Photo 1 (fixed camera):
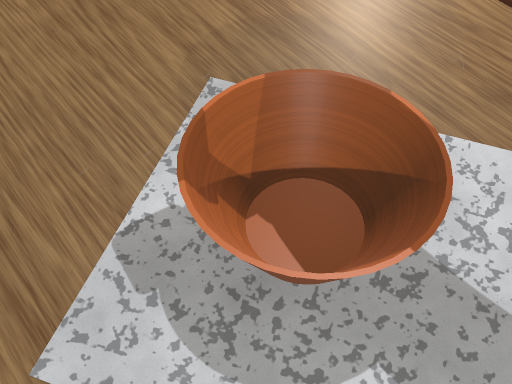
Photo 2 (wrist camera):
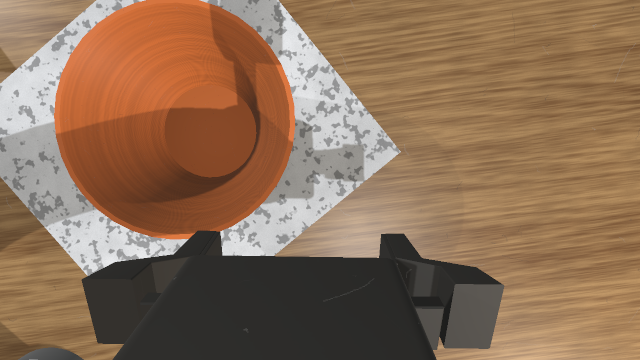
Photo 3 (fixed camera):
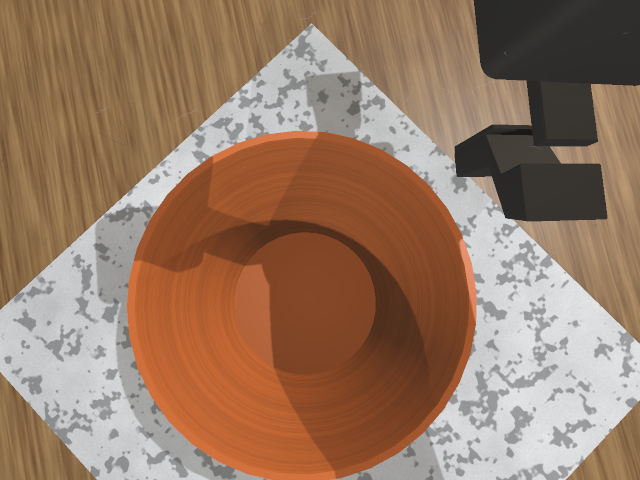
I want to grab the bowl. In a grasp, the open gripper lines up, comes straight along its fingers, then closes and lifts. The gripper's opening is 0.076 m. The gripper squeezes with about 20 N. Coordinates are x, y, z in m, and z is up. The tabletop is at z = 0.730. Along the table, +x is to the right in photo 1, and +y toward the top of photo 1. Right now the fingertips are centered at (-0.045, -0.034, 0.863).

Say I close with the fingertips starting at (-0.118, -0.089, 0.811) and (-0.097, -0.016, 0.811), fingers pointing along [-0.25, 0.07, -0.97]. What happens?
The fingers miss it, and close on air.
